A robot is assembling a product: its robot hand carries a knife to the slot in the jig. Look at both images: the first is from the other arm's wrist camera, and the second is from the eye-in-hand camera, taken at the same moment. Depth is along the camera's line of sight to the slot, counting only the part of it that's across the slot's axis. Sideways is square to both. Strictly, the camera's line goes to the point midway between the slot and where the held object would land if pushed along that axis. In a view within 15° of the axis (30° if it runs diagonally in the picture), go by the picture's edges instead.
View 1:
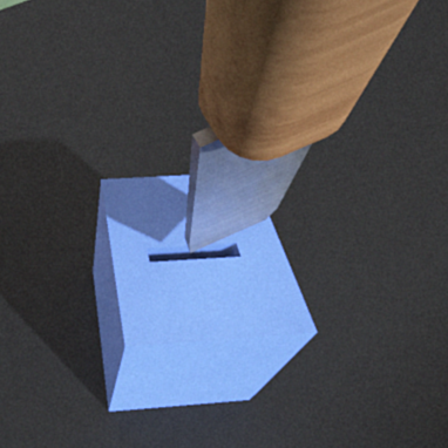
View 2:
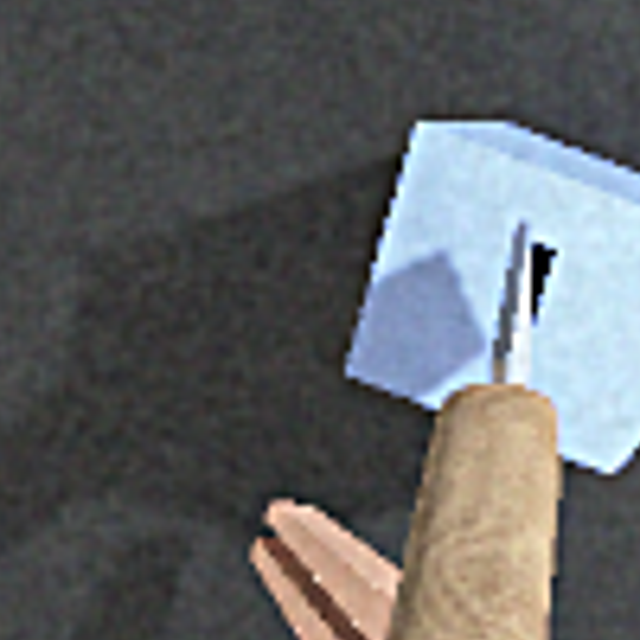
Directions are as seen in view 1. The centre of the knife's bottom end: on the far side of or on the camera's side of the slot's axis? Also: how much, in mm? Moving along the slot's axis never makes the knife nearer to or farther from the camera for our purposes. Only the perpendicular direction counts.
far side, 3.2 mm

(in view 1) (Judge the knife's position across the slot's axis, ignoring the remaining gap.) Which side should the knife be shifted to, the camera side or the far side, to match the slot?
The camera side, 3.2 mm.

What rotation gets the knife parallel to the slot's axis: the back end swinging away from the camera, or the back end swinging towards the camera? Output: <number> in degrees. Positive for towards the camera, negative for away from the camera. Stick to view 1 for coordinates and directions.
-18

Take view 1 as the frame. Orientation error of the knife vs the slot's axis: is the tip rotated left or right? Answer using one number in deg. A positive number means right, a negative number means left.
3

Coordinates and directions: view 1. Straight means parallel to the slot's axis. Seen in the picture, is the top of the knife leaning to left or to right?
left

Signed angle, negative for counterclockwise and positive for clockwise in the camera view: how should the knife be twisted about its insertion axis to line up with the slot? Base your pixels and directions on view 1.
16°

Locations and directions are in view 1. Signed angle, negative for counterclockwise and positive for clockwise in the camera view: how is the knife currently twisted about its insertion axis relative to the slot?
-16°

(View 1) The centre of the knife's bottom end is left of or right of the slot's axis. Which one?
right

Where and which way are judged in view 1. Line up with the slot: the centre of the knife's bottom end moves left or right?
left
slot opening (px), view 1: [193, 252]
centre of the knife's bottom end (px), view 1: [226, 234]
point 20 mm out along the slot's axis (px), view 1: [213, 201]
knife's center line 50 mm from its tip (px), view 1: [265, 115]
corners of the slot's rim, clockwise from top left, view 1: [146, 248], [236, 242], [241, 256], [149, 262]
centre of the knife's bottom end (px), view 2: [525, 279]
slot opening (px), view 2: [524, 312]
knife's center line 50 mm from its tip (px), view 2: [501, 432]
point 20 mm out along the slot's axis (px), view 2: [491, 328]
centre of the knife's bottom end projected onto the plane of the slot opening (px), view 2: [536, 275]
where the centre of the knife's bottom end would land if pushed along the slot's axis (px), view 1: [218, 251]

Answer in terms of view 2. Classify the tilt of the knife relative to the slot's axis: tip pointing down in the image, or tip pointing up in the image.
up

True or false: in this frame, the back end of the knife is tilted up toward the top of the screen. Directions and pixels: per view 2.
False

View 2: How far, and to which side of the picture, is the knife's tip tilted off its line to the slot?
9° to the left

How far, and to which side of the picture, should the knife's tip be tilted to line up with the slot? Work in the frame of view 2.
9° to the right

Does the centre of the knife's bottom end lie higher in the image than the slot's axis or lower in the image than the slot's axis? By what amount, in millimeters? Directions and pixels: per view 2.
higher, 5.7 mm
